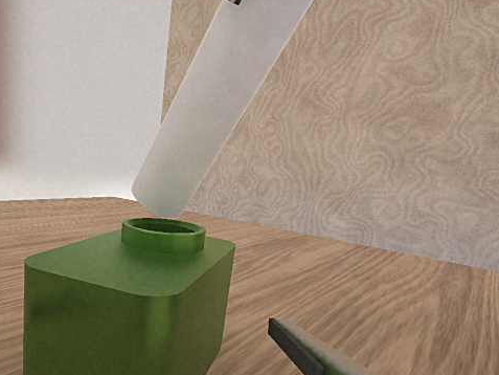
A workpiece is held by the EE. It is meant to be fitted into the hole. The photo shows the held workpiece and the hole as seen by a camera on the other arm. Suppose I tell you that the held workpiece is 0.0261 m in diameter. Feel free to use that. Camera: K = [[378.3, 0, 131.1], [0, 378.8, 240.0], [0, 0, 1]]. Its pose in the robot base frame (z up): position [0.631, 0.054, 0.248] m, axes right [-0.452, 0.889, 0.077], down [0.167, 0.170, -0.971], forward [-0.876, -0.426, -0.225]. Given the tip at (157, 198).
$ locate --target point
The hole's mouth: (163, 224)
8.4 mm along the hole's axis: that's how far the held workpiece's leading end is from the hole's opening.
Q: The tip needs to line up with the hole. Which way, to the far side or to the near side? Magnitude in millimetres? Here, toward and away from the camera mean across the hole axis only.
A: Hard to tell from this view: probably between 22.0 mm to the near side and 12.0 mm to the near side. A closer look or another angle would help.
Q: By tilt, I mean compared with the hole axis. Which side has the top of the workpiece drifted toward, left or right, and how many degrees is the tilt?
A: Right, 21°
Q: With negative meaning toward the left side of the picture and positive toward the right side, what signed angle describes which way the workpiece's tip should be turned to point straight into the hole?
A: +21°
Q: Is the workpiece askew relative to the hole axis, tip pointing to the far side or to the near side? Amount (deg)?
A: 24 degrees to the far side
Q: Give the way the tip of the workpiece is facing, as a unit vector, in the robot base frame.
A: [-0.22, -0.47, -0.85]
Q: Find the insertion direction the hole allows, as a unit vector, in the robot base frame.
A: [0.00, 0.00, -1.00]
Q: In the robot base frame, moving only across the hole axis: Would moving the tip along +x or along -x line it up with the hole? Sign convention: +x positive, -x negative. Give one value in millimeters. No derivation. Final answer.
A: +17.1
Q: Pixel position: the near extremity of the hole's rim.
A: (163, 231)
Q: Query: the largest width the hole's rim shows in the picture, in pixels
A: 65
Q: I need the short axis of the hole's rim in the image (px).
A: 12
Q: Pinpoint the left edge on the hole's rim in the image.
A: (131, 221)
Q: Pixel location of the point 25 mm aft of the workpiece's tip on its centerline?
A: (183, 151)
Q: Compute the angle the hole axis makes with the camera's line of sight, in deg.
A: 80
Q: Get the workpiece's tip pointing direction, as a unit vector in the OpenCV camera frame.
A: [-0.39, 0.71, 0.59]
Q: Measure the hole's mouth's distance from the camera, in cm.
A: 15.5 cm
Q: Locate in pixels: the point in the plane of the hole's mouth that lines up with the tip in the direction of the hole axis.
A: (155, 216)
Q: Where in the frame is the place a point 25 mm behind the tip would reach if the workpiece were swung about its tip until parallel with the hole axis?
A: (162, 141)
